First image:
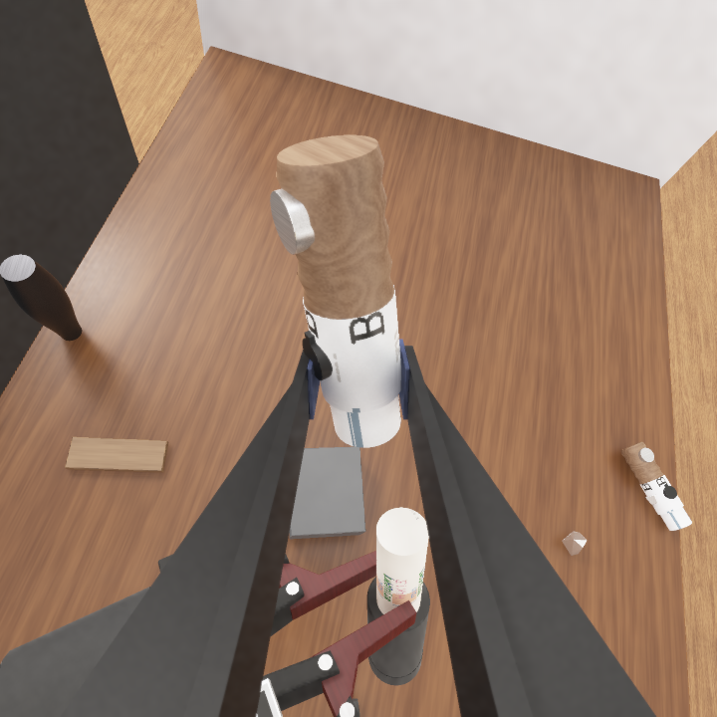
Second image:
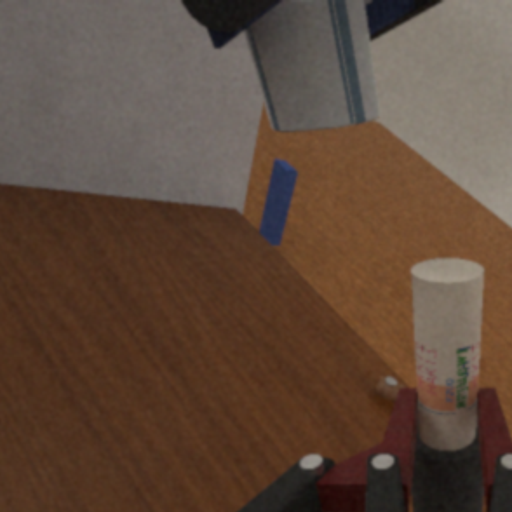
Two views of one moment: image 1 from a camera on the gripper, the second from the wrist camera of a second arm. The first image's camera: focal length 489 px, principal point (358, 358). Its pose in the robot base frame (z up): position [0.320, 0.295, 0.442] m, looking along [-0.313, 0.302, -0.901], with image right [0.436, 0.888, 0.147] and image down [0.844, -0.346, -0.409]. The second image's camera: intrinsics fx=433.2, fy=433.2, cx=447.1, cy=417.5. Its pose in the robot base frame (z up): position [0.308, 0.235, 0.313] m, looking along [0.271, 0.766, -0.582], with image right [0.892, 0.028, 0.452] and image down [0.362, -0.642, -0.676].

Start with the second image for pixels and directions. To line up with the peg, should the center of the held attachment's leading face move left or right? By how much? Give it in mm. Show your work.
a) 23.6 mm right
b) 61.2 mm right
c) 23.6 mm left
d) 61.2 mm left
Leading end at (327, 122), peg at (447, 269)
Gap along the axis ≈ 28.8 mm
Pushed straight on, it lands at (347, 268)
Its miss has a component of 99.6 px left
Scale that way ≈ 4.22 px/mm
Offset = 99.6 / 4.22 = 23.6 mm
Answer: a

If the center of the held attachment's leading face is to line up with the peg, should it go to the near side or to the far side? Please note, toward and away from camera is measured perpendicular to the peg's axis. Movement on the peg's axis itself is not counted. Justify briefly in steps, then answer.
The second image: leading end at (327, 122), peg at (447, 269)
The first image: leading end at (367, 423), peg at (402, 530)
Let g be the gap along the axis, d the offset away from the second image's camera, and s the offset to the right in the second image
s ≈ -23.6 mm
In the second image it looks 27.6 mm out along the axis: 0.95 g + 0.31 d + 0.04 s = 27.6
In the first image it looks -13.3 mm across the axis (right is positive): 0.74 d + 0.67 s = -13.3
Solving: g = 28.9 mm, d = 3.4 mm
Answer: Near side

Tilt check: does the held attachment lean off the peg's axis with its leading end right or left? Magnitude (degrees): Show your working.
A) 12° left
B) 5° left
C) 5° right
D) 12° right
Leading end at (327, 122)
10 mm back along its center line: (313, 57)
If it were straight, that would be at (318, 57)
The difference has a component of 4.9 px left
At about 5.55 px/mm, that's 4.9 / 5.55 = 0.9 mm
Its back end leans asin(0.9 / 10) = 5° that way, so its leading end points right
Answer: C

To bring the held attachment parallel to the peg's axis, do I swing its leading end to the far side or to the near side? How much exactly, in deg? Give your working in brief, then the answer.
If it were straight, the held attachment would be seen about 87° from end-on
It's seen about 85° from end-on
Its back end leans 87 - 85 = 2° to the near side, so its leading end points to the far side
Answer: 2° to the near side
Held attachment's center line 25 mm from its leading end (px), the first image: (358, 362)
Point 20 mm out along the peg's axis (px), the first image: (404, 495)
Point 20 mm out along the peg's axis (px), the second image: (447, 173)
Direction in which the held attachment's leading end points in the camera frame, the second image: [0.08, 0.76, 0.65]
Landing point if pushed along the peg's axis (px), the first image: (368, 477)
